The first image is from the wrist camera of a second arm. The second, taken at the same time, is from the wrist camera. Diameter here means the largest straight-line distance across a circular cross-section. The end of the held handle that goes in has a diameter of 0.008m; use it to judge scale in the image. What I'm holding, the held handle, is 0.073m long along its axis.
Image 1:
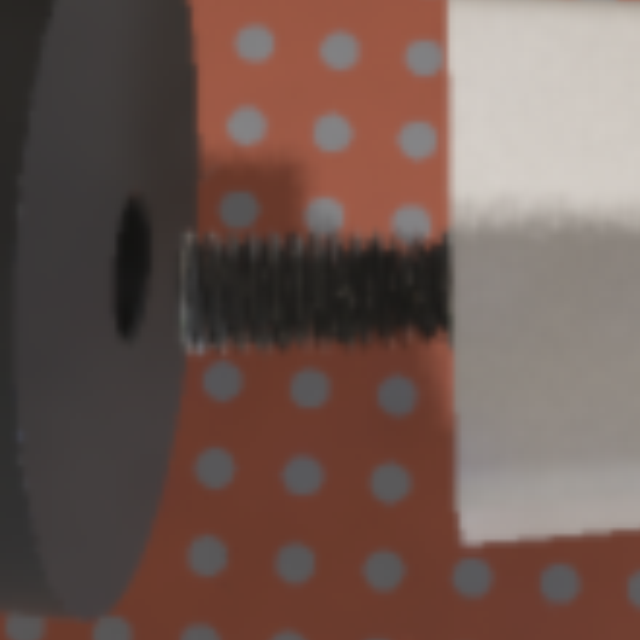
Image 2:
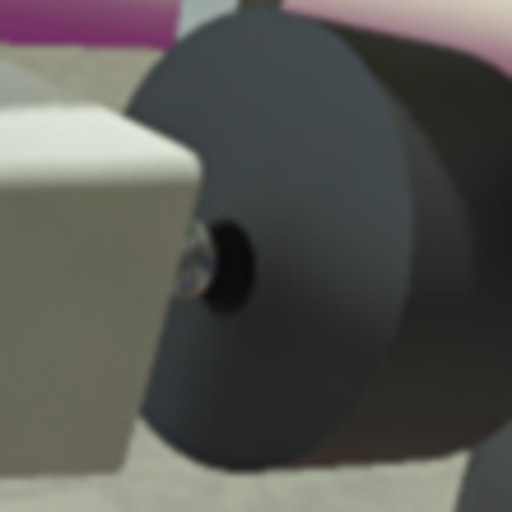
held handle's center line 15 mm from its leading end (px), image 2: [69, 260]
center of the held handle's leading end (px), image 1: [185, 293]
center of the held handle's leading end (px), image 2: [186, 256]
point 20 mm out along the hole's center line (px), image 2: [58, 257]
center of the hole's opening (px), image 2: [221, 267]
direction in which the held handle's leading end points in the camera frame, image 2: [0.66, -0.01, 0.75]
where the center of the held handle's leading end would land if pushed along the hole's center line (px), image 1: [129, 289]
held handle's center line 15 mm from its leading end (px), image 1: [426, 288]

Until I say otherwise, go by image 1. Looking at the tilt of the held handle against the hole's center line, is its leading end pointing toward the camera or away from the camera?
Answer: toward

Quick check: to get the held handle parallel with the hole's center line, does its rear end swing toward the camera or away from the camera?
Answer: toward
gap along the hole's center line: 3.6 mm
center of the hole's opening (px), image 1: [132, 268]

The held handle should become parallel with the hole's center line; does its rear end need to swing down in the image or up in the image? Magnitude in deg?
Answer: 5 degrees down

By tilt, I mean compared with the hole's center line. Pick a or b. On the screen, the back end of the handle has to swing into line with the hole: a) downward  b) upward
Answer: a
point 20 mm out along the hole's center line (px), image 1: [449, 287]
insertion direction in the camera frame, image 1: [-1.00, -0.06, 0.07]

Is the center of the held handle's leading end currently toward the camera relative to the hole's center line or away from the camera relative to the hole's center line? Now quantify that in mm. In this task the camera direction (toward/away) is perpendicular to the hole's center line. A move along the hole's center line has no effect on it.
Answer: 0.6 mm toward
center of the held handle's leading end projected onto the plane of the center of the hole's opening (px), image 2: [213, 258]

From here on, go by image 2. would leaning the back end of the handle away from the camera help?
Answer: yes
